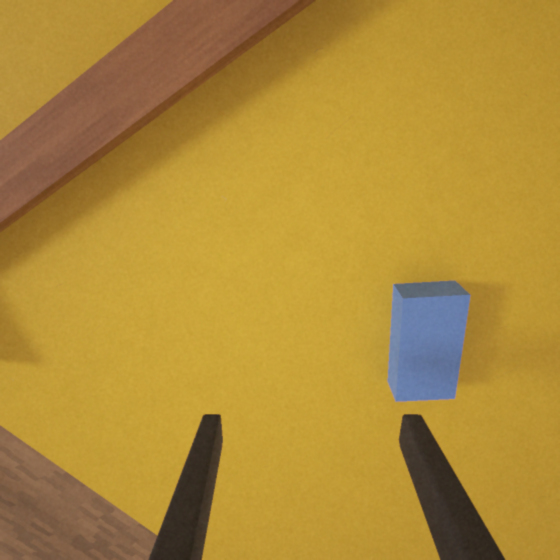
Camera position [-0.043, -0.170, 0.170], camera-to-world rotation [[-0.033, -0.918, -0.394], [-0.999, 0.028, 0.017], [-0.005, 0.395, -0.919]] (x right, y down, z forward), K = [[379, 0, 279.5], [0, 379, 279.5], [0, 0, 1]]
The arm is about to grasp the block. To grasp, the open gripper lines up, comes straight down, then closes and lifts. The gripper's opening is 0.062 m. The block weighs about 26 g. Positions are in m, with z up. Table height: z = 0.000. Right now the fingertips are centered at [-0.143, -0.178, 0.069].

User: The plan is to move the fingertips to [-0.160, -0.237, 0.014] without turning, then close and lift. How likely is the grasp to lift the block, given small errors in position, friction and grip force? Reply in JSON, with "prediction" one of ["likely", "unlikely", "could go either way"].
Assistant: {"prediction": "could go either way"}
